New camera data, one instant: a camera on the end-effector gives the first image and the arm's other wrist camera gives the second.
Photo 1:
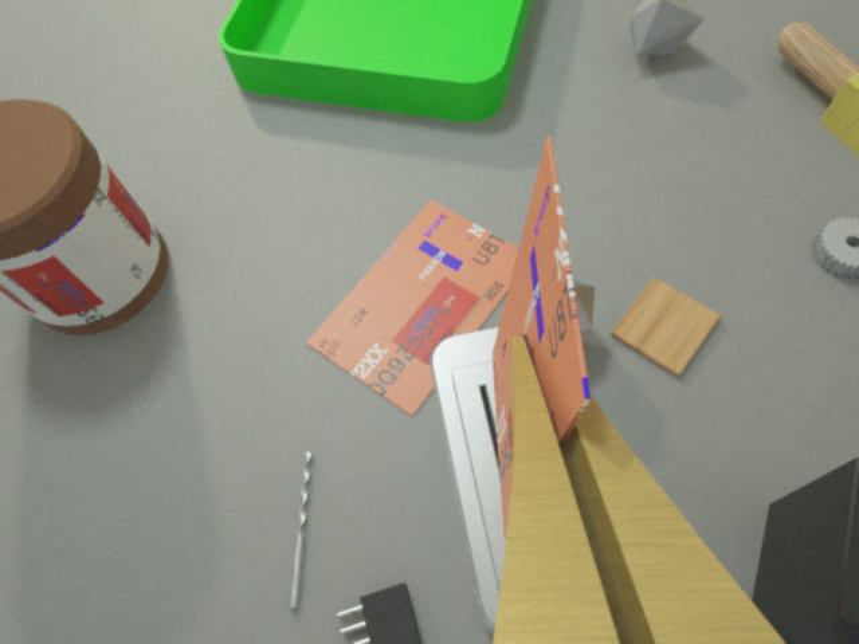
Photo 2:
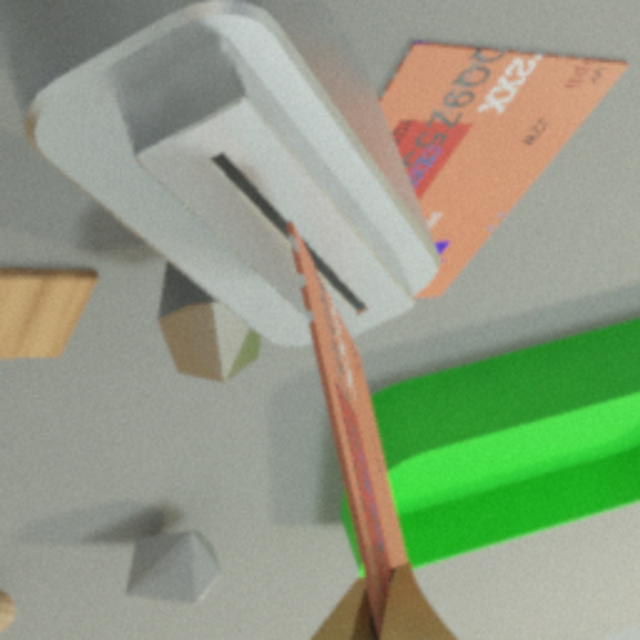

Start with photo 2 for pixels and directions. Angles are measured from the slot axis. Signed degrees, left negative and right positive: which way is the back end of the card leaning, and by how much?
-6°
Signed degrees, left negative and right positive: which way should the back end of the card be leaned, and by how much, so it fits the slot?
+6°
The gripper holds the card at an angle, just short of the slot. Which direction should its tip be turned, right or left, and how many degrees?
Left, 6 degrees
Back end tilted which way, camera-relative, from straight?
Away from the camera.
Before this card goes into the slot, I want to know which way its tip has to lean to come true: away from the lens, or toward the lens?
Away from the lens
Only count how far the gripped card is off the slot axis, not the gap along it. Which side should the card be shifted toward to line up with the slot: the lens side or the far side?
the lens side
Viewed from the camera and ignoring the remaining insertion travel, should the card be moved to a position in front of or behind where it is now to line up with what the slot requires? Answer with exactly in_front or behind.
in_front
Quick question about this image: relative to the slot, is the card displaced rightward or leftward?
It's displaced rightward.
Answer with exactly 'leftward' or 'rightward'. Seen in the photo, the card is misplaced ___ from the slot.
rightward
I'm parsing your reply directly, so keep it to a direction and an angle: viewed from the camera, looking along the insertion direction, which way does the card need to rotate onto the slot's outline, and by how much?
counterclockwise 10°
